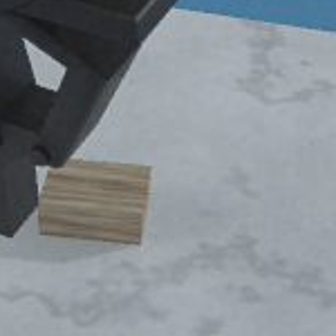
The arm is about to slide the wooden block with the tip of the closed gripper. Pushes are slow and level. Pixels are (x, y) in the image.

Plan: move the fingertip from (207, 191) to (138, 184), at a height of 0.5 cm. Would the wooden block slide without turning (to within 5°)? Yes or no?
No
